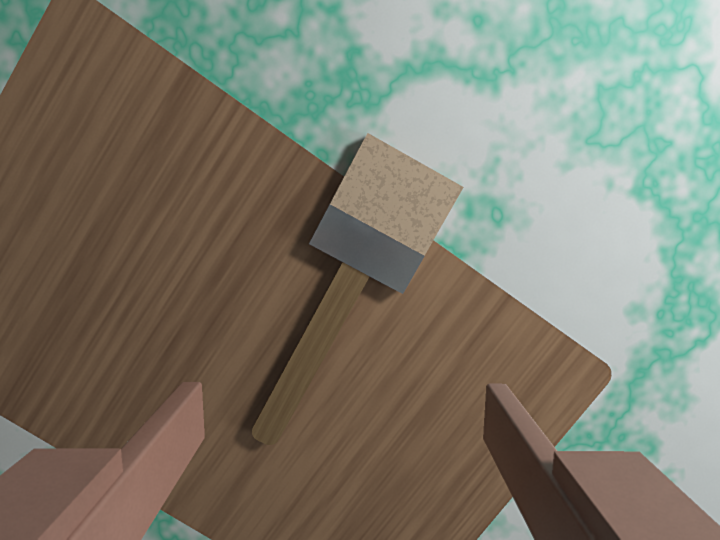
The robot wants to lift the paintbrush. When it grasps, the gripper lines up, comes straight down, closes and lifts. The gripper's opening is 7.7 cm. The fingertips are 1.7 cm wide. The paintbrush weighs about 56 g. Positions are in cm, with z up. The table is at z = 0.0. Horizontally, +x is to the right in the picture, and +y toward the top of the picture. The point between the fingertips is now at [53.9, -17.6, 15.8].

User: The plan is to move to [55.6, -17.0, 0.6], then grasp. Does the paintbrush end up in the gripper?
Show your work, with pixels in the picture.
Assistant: Open fingertips: [315, 279] and [442, 280]
Their height above the table: 0.6 cm
Way in: clear.
The fingers overlap it by 0.7 cm from their tips.
Width at the pads: 5.1 cm
Once gripped, the pads press on it about 15° from head-on.
Weight: about 56 g
Center of mass: [356, 268], 1.1 cm horizontally from the middle of where it's gripped
The pads can hold that.
Answer: Yes
